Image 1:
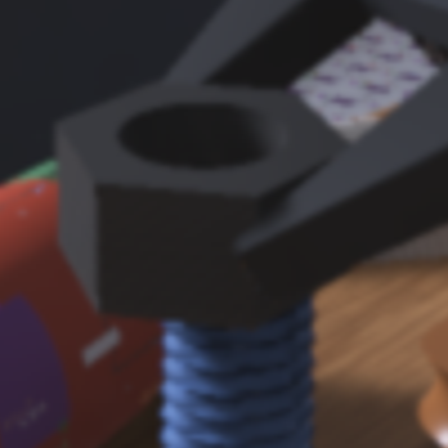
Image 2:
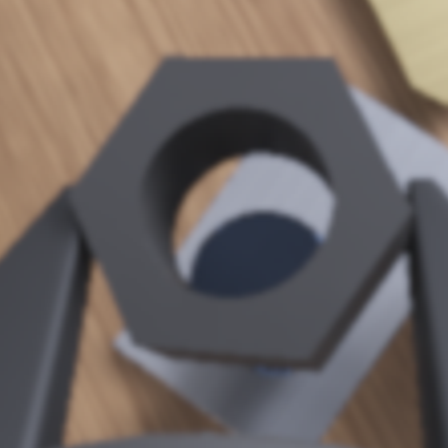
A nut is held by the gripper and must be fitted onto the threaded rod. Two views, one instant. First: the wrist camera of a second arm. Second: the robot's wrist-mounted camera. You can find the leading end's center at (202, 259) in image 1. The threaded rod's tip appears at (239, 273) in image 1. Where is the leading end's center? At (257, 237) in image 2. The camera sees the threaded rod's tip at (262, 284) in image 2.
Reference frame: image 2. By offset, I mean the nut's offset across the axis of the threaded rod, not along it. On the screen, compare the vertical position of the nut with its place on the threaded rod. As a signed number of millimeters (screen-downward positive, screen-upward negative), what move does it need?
+6.6 mm
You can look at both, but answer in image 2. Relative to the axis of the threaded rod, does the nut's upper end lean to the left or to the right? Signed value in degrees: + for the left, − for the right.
+6
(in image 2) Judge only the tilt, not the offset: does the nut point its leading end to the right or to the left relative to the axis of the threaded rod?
Right
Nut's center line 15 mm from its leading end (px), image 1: (202, 168)
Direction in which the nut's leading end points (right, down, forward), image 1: [0.00, 0.95, 0.31]
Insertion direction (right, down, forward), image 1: [0.00, 0.98, 0.20]
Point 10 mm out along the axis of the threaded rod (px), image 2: (260, 275)
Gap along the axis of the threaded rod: 3.4 mm
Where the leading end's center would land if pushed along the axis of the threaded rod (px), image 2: (258, 241)
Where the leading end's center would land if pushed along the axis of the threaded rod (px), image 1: (202, 281)
